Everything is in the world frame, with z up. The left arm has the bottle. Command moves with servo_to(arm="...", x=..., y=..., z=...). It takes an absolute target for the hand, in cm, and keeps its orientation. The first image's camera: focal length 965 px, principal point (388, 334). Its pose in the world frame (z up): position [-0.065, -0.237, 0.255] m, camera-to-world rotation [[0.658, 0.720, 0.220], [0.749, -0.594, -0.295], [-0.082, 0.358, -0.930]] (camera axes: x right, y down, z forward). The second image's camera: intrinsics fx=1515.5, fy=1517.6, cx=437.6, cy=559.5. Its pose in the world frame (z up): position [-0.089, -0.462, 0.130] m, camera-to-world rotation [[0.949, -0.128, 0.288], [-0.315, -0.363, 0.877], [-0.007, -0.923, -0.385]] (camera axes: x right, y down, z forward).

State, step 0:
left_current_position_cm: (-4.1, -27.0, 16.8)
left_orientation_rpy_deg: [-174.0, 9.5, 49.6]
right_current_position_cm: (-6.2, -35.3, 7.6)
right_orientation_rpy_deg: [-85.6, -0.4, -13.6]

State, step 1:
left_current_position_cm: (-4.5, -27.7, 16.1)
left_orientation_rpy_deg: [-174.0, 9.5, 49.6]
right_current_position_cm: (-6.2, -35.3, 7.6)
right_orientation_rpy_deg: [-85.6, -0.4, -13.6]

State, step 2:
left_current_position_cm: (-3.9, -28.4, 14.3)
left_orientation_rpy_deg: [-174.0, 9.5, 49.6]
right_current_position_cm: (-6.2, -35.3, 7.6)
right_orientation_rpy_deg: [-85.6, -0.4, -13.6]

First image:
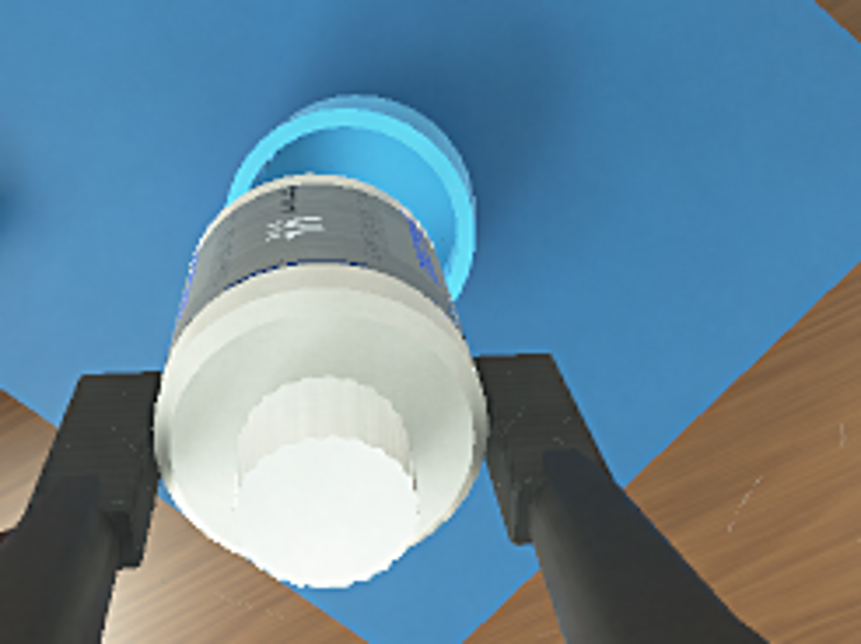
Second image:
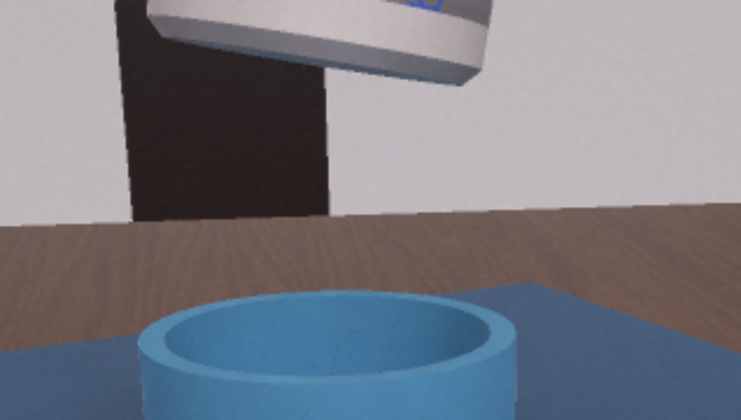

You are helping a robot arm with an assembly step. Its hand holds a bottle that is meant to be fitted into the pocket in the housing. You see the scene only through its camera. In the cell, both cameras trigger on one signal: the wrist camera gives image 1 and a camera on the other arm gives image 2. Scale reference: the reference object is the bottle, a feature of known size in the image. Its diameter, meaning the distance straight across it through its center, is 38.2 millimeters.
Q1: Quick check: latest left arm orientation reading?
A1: [-174.0, 9.5, 49.6]

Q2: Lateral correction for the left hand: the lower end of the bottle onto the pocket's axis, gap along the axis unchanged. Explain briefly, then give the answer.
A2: Now at (-3.9, -28.4, 14.3)
Move by (0.1, 0.1, 0.0)
x: -3.9 + 0.1 = -3.8
y: -28.4 + 0.1 = -28.3
z: 14.3 + 0.0 = 14.3
Answer: servo_to(arm="left", x=-3.8, y=-28.3, z=14.3)

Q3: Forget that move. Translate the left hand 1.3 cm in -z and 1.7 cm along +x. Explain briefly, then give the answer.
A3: Now at (-3.9, -28.4, 14.3)
Move by (1.7, 0.0, -1.3)
x: -3.9 + 1.7 = -2.2
y: -28.4 + 0.0 = -28.4
z: 14.3 - 1.3 = 13.0
Answer: servo_to(arm="left", x=-2.2, y=-28.4, z=13.0)

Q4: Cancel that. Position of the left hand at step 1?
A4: (-4.5, -27.7, 16.1)
